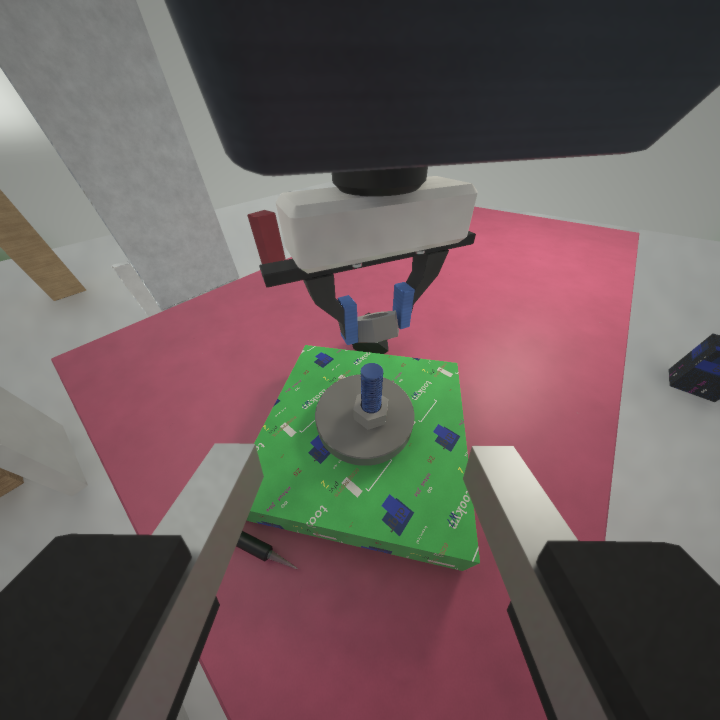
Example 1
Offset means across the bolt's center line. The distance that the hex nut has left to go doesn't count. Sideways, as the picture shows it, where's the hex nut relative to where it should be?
Too far right
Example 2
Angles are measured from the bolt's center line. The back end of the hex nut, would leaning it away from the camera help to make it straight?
No
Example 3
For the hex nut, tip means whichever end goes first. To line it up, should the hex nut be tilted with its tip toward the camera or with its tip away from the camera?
Tilt it 26° with its tip away from the camera.
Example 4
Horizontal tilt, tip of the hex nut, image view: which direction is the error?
Right
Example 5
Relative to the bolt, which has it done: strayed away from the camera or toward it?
away
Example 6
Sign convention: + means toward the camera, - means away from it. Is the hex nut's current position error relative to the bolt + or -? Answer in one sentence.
The error is -.
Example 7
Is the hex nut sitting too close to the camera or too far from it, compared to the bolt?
Too far
